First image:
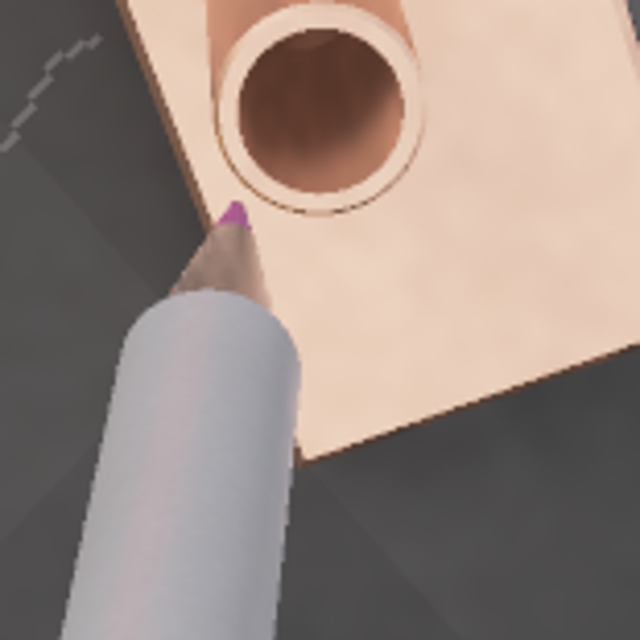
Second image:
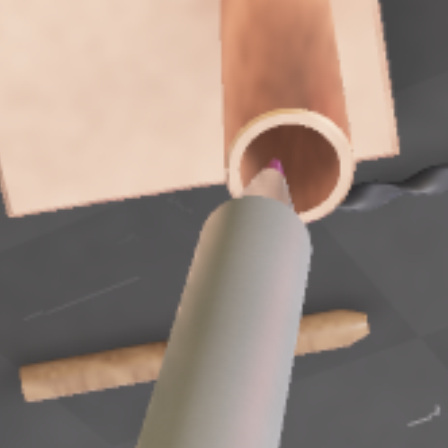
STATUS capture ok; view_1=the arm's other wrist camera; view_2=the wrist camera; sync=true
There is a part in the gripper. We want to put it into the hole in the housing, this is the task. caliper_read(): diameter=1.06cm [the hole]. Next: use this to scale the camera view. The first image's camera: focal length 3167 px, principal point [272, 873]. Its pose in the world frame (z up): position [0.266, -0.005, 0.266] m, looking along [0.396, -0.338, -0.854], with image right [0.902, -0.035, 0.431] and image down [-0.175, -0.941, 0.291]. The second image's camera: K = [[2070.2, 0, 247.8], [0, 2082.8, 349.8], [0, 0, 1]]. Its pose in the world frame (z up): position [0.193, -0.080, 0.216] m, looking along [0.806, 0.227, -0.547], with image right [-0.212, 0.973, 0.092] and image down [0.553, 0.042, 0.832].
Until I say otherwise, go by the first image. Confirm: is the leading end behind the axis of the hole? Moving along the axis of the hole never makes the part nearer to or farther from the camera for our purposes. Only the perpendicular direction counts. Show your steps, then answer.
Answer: The first image: leading end at [236, 208], hole at [320, 112]
The second image: leading end at [275, 163], hole at [289, 169]
Let g be the gap along the axis, d the offset away from the first image's camera, and s the offset to the right in the first image
s ≈ -5.9 mm
In the first image it looks 4.6 mm out along the axis: 0.26 g + 0.97 d + 0.05 s = 4.6
In the second image it looks -0.7 mm out along the axis: 0.45 g - 0.13 d + 0.88 s = -0.7
Solving: g = 10.6 mm, d = 2.2 mm
So: Yes

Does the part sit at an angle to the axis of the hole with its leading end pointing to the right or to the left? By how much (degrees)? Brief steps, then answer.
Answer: Leading end at [236, 208]
30 mm back along its center line: [199, 443]
If it were straight, that would be at [250, 372]
The difference has a component of 61.1 px to the left
At about 19.09 px/mm, that's 61.1 / 19.09 = 3.2 mm
Its tail end leans asin(3.2 / 30) = 6° that way, so its leading end points to the right
So: 6° right

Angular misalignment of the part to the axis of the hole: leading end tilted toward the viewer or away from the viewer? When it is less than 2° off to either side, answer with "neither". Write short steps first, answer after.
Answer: Leading end at [236, 208]
30 mm back along its center line: [199, 443]
If it were straight, that would be at [250, 372]
The difference has a component of 66.5 px away from the viewer
At about 18.06 px/mm, that's 66.5 / 18.06 = 3.7 mm
Its tail end leans asin(3.7 / 30) = 7° that way, so its leading end points toward the viewer
So: Toward
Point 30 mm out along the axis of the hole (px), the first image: [346, 253]
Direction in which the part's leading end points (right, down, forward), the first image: [0.06, -0.59, 0.81]
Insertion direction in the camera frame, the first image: [-0.03, -0.47, 0.88]
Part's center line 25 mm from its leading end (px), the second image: [252, 261]
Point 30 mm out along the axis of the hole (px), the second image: [303, 317]
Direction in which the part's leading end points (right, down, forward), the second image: [0.09, -0.42, 0.90]
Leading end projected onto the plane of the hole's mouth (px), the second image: [271, 117]
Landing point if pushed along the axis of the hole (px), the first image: [233, 160]
